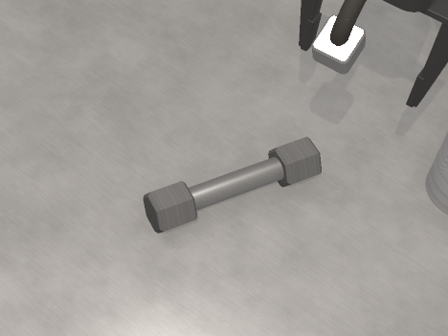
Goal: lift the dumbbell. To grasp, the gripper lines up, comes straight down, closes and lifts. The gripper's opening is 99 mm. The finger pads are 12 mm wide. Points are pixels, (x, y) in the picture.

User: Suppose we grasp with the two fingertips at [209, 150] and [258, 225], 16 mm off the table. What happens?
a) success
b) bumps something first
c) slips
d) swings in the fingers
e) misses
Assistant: a
